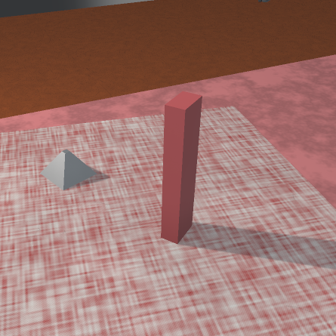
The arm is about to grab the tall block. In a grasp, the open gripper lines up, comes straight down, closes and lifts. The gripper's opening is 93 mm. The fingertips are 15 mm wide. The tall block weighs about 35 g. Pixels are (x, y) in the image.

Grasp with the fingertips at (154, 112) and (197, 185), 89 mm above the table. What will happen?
A finger catches its edge, and pushes it aside.
